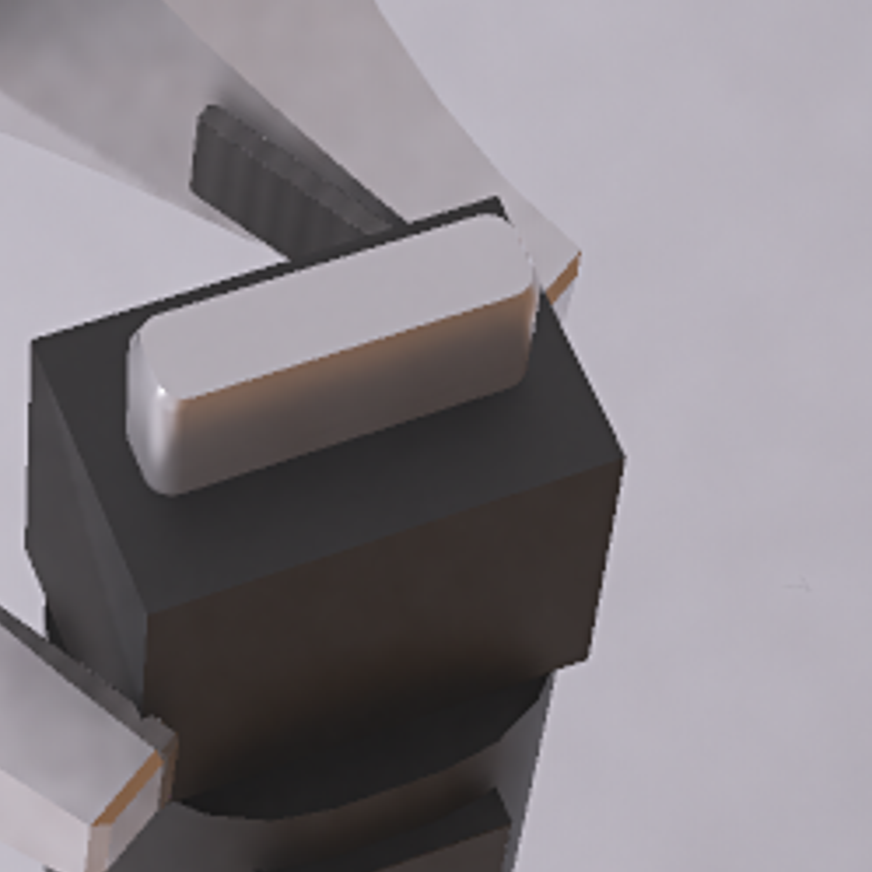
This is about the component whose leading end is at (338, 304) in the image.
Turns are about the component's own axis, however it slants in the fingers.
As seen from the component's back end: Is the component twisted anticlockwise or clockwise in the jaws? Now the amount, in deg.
31.7 degrees anticlockwise
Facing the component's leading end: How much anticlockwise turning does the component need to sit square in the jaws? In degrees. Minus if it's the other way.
31.7
